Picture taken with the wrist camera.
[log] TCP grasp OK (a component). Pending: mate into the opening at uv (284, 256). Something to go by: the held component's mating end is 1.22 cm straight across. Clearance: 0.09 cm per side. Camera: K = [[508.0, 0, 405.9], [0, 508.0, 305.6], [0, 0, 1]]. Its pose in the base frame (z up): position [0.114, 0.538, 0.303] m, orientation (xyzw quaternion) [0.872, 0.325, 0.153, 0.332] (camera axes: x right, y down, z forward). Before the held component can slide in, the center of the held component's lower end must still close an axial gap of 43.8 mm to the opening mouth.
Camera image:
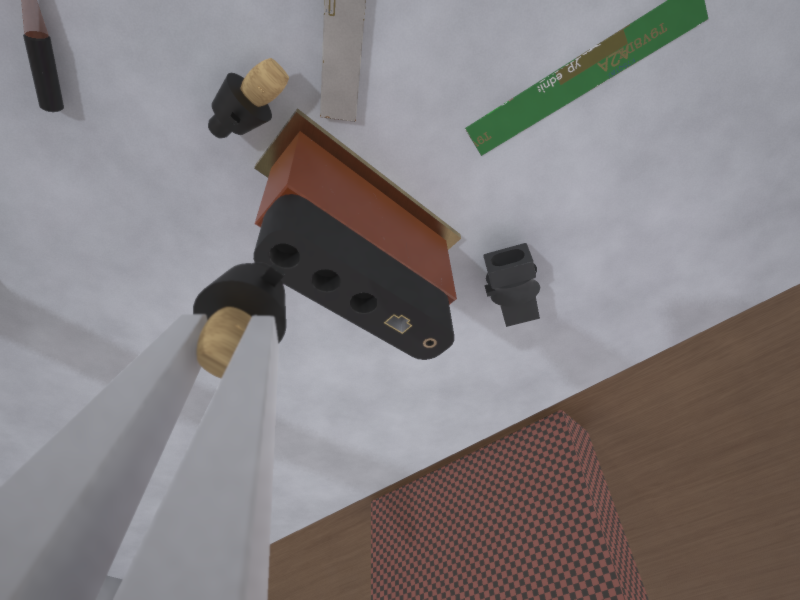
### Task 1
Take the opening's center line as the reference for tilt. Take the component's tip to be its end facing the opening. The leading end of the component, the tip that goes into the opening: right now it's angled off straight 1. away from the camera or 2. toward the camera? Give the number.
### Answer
1
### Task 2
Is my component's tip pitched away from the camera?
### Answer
Yes.
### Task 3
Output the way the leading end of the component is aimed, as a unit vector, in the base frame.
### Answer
[0.14, -0.07, -0.99]
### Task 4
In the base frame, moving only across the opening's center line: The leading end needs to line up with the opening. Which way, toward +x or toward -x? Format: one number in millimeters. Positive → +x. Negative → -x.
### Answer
16.2
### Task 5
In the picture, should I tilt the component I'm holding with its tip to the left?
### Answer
Yes
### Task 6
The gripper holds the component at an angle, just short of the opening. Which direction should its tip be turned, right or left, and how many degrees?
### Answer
Left, 6 degrees
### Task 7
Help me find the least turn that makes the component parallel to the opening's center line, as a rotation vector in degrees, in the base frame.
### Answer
[4, 8, 0]
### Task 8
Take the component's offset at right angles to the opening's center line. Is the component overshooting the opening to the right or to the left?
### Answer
left
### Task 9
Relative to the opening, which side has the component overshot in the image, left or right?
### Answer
Left
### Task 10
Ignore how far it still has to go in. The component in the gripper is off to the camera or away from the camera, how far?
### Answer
To the camera, 24.5 mm.
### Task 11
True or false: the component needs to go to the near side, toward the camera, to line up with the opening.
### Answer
False
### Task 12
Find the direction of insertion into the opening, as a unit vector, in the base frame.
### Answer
[0.00, 0.00, -1.00]
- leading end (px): [261, 273]
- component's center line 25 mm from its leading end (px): [243, 313]
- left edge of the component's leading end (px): [248, 269]
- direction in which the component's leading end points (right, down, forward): [0.00, -0.57, 0.82]
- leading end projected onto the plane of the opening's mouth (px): [277, 208]
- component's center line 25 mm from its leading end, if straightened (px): [249, 321]
